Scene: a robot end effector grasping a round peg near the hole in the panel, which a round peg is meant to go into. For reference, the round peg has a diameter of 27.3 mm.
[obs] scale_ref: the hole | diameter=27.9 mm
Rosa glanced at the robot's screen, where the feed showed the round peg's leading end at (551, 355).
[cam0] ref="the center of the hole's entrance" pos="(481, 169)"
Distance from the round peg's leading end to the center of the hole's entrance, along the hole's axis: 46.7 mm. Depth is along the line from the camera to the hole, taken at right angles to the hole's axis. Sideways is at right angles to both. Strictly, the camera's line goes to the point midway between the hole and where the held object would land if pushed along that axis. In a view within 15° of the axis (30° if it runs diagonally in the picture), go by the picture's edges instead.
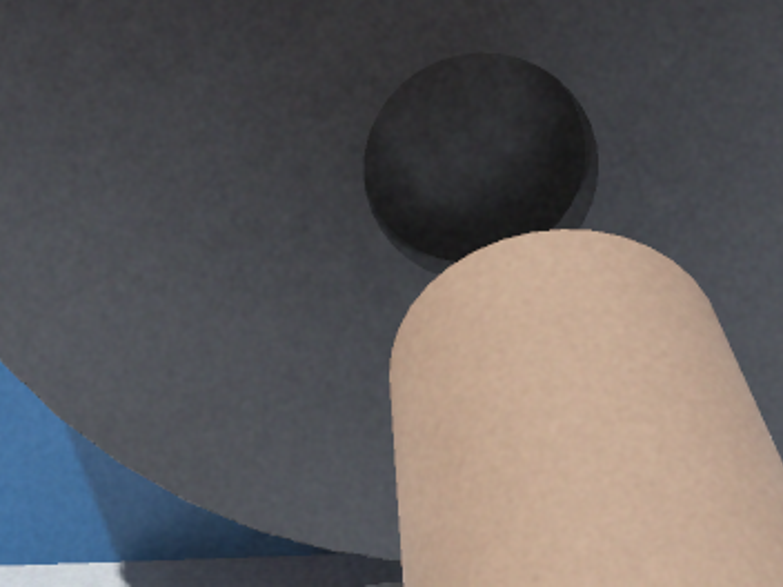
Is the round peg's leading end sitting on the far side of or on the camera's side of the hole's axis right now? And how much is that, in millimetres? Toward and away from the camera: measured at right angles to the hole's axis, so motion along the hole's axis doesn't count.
4.5 mm to the far side

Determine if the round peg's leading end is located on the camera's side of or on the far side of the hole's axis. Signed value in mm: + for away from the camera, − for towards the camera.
4.5

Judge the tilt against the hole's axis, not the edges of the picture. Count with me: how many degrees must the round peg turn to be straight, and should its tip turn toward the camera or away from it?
14.2 degrees, away from the camera.

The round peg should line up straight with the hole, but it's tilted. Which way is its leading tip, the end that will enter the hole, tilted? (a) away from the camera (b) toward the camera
b

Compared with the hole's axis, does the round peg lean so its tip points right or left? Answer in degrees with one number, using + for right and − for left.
7.8

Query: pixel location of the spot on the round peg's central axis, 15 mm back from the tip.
(583, 483)

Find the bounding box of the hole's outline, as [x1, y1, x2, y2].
[364, 53, 597, 281]

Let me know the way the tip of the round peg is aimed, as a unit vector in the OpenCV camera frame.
[0.01, -0.42, 0.91]

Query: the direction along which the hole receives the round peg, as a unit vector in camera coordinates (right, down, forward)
[0.00, -0.15, 0.99]

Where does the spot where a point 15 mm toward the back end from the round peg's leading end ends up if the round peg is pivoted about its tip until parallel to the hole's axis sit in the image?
(589, 433)

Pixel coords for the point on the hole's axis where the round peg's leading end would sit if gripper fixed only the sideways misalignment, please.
(551, 298)

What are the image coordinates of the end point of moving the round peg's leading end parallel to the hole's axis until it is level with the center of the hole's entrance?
(481, 209)
